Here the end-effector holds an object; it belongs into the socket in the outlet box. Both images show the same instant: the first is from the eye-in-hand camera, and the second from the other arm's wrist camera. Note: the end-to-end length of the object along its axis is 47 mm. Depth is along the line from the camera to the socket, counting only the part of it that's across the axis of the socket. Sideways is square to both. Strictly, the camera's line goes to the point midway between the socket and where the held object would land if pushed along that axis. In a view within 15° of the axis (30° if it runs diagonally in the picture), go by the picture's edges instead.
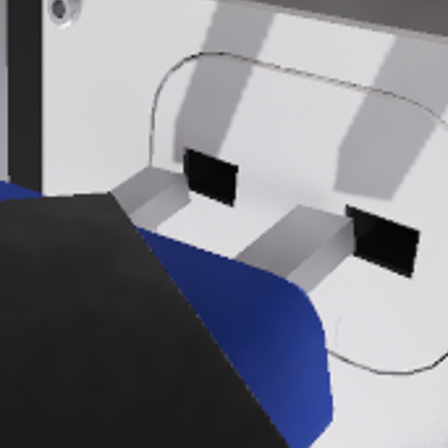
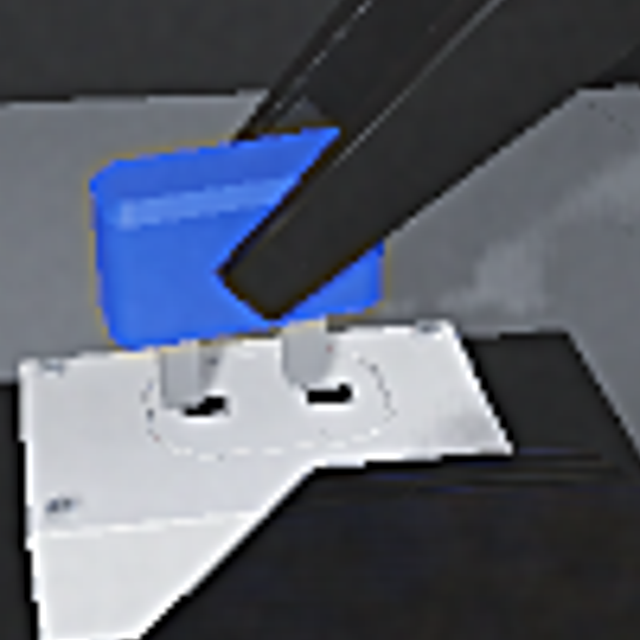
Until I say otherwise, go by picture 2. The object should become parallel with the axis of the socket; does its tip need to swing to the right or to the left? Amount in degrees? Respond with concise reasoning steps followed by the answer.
Tip at (242, 391)
30 mm back along its center line: (239, 250)
If it were straight, that would be at (235, 233)
The difference has a component of 3.1 px to the right
At about 6.11 px/mm, that's 3.1 / 6.11 = 0.5 mm
Its back end leans asin(0.5 / 30) = 1° that way, so its tip points to the left
=> 1° right
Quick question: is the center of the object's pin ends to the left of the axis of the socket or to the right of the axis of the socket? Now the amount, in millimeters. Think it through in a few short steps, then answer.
Tip at (242, 391), socket at (267, 400)
Gap along the axis ≈ 2.4 mm
Pushed straight in, it lands at (243, 403)
Its miss has a component of 24.2 px to the left
Scale that way ≈ 5.75 px/mm
Offset = 24.2 / 5.75 = 4.2 mm
=> 4.2 mm left
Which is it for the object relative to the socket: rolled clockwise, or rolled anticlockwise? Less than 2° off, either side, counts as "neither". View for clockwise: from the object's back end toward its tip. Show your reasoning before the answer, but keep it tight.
Across its tip, its midline runs from (162, 406) to (320, 377)
Matched to the socket, that would run from (161, 399) to (323, 383)
So it's rolled about 7° anticlockwise
=> Anticlockwise
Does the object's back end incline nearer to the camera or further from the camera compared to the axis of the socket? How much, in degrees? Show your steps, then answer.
If it were straight, the object would be seen about 60° from end-on
It's seen about 50° from end-on
Its back end leans 60 - 50 = 10° nearer to the camera, so its tip points further from the camera
=> 10° nearer
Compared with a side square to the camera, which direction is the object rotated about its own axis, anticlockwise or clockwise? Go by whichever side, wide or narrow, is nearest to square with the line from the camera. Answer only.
Anticlockwise
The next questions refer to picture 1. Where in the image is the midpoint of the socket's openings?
(286, 206)
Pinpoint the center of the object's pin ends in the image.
(243, 201)
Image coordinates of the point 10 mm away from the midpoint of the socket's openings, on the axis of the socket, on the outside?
(236, 233)
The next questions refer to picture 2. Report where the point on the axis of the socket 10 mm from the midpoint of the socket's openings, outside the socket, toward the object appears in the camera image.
(265, 350)
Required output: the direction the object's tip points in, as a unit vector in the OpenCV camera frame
[-0.01, 0.72, 0.69]
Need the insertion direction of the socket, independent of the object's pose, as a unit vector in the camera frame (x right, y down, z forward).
[0.02, 0.83, 0.55]
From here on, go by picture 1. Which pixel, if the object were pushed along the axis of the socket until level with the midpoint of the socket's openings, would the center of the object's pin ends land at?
(255, 195)
